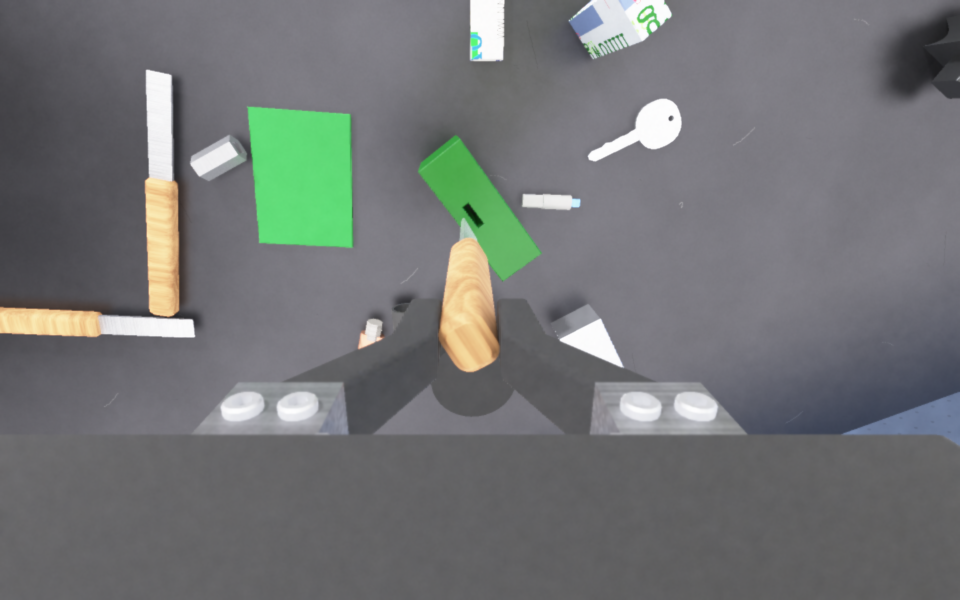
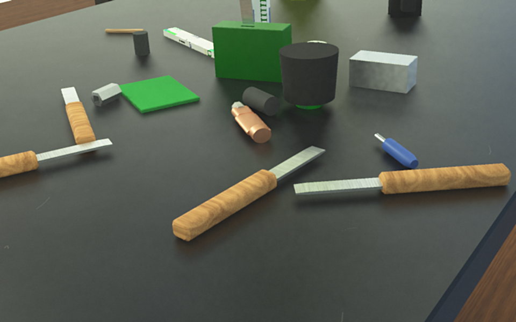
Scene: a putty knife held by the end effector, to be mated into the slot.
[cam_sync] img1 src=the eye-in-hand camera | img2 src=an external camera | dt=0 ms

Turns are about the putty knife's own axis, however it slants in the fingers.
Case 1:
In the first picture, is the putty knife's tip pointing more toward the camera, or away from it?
Away
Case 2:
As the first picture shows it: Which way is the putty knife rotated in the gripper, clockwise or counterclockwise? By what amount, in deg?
31° counterclockwise
